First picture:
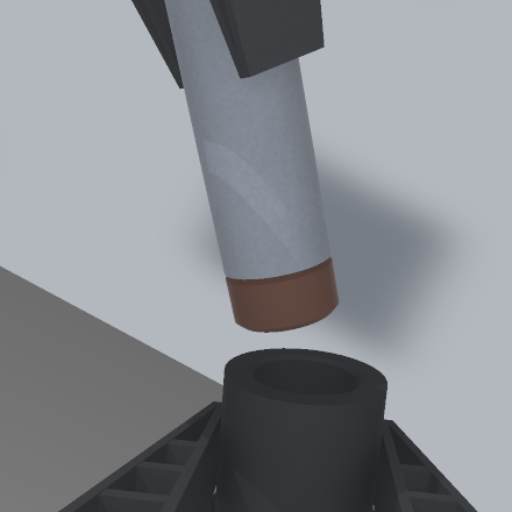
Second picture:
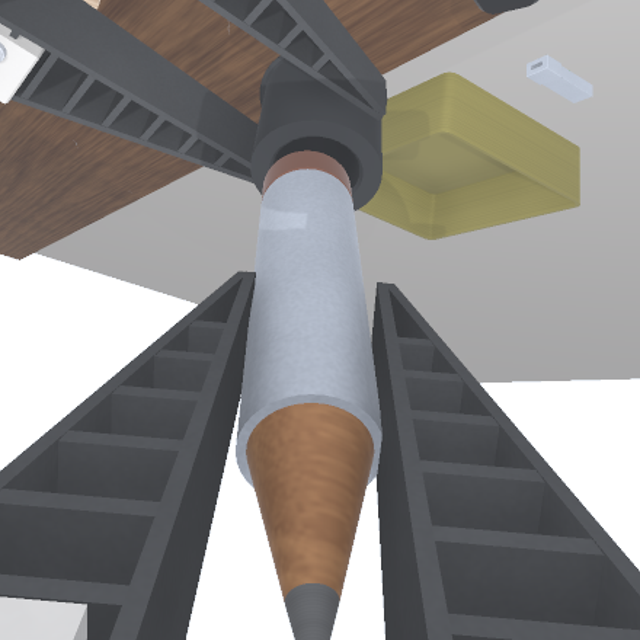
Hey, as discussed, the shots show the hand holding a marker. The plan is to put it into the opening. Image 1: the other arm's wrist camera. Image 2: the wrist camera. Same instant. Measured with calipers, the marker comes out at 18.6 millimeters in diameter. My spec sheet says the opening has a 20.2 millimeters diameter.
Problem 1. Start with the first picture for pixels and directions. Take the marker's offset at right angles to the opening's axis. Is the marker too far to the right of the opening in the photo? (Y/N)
N

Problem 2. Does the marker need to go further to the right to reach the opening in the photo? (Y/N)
Y

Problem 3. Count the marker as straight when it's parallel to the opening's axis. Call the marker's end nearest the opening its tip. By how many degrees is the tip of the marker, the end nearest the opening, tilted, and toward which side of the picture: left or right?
14.9° to the right

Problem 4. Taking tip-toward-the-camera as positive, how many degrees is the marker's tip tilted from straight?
-5.9 degrees

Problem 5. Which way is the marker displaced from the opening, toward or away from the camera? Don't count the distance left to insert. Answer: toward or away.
toward

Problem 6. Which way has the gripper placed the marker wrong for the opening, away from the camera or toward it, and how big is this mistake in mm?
Toward the camera, 4.8 mm.
